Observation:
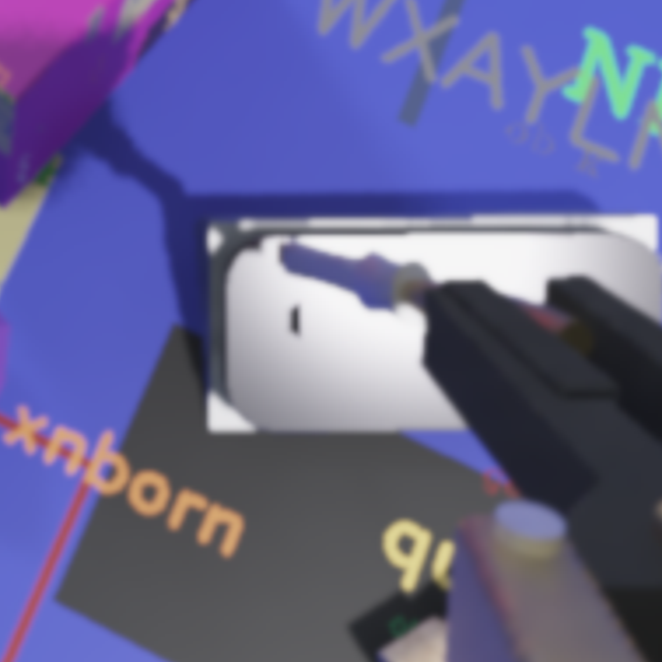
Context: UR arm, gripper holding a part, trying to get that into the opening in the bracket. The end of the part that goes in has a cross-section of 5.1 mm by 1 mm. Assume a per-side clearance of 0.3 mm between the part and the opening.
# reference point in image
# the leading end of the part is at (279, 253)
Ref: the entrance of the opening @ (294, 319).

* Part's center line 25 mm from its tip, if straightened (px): (321, 283)
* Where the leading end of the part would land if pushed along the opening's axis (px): (271, 248)

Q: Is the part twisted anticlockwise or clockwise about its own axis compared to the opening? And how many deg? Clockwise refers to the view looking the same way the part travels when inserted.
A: Hard to tell from this view: probably between 16° clockwise and 15° anticlockwise. I'd look again from closer, or from another side.

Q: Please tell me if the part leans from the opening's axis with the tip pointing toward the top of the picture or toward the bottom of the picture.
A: Down

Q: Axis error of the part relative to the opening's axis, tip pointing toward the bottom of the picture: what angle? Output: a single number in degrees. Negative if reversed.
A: 5

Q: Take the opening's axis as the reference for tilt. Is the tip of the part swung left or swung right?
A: It's swung left.

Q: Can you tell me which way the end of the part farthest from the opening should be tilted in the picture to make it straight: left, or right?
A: Left

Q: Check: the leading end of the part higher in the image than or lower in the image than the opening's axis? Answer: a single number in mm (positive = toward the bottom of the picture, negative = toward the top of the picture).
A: -14

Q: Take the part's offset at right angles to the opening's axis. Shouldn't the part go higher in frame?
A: No
